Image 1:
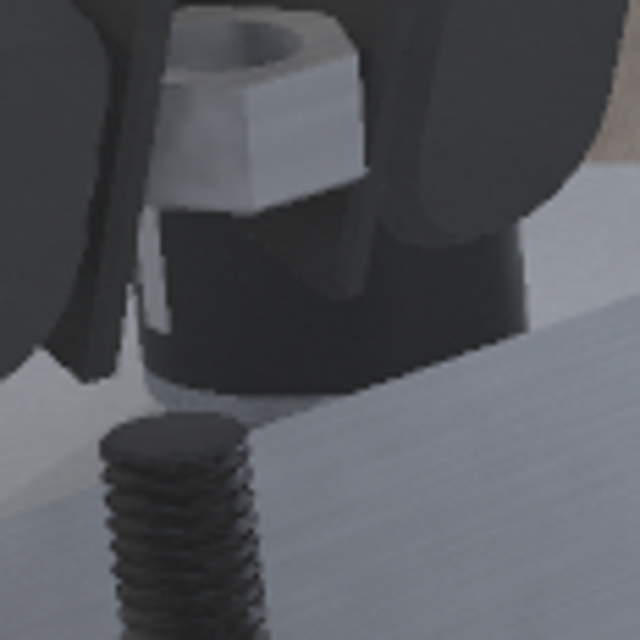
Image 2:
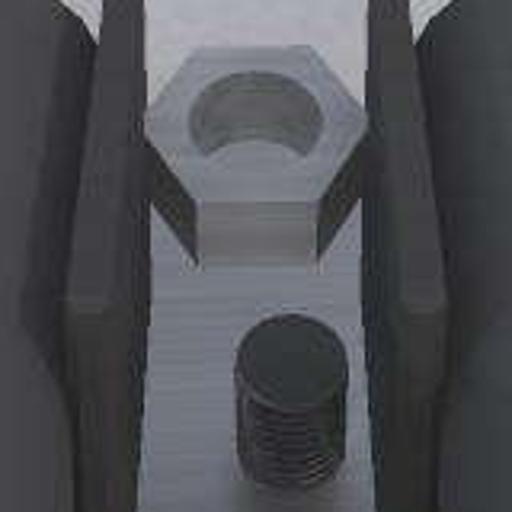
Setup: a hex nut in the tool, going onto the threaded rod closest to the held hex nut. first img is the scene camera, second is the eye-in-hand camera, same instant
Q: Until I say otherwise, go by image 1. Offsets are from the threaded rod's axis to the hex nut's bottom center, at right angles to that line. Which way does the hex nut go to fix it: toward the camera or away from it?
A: Away from the camera, 1 mm.
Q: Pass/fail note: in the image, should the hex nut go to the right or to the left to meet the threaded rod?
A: To the left
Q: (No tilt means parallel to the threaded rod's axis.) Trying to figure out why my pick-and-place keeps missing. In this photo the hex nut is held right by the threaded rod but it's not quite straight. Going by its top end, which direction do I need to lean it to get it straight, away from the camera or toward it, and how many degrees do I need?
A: Away from the camera, 3°
